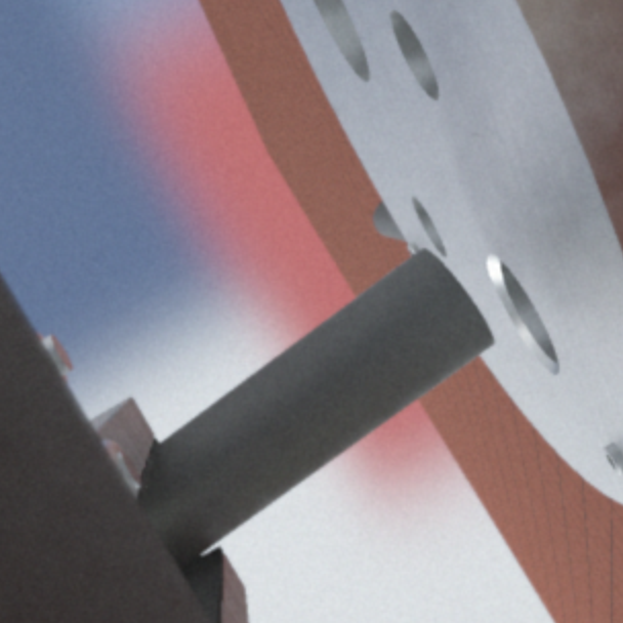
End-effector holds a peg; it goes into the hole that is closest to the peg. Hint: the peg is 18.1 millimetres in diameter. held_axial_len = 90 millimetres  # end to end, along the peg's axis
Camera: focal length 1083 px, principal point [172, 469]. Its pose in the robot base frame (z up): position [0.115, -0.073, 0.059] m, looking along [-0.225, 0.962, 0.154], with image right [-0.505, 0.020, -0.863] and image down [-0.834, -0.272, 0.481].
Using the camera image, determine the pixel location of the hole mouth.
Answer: [522, 315]
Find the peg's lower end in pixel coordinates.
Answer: [457, 296]
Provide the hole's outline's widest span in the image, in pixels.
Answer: 122
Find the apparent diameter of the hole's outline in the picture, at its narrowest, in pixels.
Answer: 24
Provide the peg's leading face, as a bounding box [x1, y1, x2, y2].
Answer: [421, 247, 494, 344]
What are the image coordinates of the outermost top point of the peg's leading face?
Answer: [422, 248]
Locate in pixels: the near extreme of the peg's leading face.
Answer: [466, 290]
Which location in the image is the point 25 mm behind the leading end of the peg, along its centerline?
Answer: [322, 395]
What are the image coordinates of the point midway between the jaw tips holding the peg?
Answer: [150, 516]
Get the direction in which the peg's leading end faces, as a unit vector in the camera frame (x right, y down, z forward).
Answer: [0.80, -0.59, -0.14]
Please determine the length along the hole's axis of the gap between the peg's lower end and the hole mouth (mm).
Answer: 7.7
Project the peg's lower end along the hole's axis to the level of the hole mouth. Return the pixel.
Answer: [504, 270]
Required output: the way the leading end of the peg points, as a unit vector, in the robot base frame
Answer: [0.12, 0.04, -0.99]
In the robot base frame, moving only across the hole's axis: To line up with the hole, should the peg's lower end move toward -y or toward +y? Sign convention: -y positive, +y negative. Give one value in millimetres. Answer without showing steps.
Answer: -2.6
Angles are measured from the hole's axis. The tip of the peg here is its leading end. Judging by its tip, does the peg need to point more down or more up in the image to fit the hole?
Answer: down
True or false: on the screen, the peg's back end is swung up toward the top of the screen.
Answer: False
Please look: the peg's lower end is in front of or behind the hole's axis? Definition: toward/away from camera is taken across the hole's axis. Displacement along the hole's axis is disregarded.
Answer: in front
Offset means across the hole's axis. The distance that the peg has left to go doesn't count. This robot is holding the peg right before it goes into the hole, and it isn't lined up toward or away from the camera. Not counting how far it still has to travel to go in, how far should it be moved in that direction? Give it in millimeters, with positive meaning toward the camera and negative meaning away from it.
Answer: -4.5 mm
